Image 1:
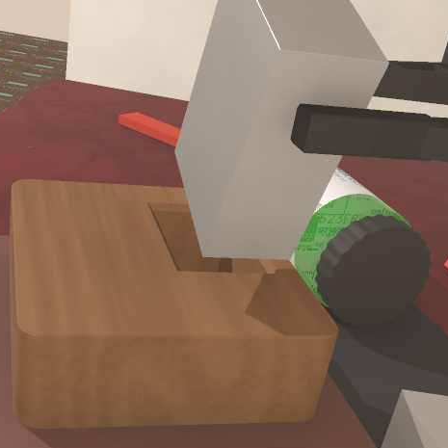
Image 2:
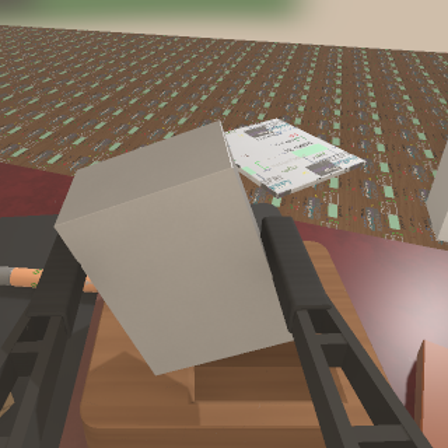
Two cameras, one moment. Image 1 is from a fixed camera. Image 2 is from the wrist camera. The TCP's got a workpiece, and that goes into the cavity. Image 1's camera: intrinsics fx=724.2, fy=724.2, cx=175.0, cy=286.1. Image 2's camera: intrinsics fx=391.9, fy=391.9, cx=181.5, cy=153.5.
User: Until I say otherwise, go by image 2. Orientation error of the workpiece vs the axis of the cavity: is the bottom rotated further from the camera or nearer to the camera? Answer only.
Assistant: Further

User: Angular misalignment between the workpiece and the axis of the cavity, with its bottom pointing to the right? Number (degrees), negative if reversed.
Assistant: 19

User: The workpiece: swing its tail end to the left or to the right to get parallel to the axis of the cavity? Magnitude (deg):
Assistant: Right, 19°

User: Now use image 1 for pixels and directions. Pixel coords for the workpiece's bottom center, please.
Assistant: (229,203)

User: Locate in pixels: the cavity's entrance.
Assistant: (208,235)

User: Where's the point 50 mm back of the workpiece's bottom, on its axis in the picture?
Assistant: (289,45)

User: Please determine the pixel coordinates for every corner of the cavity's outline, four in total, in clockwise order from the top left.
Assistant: (153,204), (229,208), (271,270), (182,267)

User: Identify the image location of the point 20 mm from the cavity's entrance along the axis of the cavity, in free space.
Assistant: (219,174)

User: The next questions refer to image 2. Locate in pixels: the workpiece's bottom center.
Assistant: (219,321)

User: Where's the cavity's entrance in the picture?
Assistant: (259,357)

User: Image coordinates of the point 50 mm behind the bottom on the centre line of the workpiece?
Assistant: (159,201)

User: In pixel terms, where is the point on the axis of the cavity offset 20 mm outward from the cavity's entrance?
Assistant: (265,315)

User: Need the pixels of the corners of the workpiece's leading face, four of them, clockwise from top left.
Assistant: (158,307), (275,274), (295,340), (155,375)

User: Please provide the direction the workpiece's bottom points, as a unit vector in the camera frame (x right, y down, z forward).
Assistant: [0.35, 0.82, 0.46]

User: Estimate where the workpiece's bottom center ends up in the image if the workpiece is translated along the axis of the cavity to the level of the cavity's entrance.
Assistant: (217,356)

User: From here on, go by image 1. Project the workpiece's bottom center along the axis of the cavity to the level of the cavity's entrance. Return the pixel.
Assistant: (219,256)

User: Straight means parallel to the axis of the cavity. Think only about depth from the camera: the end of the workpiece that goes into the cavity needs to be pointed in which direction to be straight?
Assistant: Toward the camera

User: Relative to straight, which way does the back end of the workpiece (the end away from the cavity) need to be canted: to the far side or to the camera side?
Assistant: Far side
